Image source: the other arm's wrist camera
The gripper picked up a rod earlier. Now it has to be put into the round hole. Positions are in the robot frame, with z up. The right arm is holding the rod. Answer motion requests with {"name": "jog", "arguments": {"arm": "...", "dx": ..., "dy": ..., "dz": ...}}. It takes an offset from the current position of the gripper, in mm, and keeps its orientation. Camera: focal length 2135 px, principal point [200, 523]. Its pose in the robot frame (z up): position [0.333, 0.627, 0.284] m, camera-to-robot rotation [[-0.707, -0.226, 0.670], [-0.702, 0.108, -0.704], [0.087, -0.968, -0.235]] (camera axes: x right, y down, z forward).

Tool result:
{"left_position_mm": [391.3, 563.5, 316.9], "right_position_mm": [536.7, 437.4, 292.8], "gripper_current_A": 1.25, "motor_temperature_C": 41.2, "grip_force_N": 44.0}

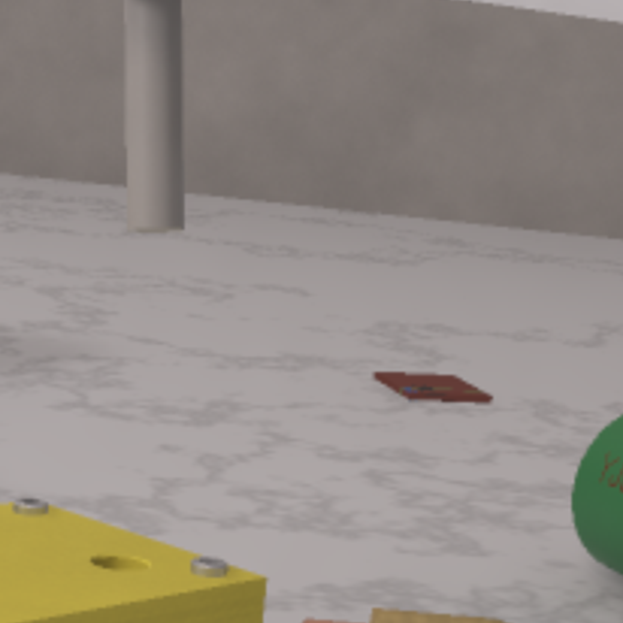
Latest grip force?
44.0 N
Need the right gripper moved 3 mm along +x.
{"name": "jog", "arguments": {"arm": "right", "dx": 3.0, "dy": 0.0, "dz": 0.0}}
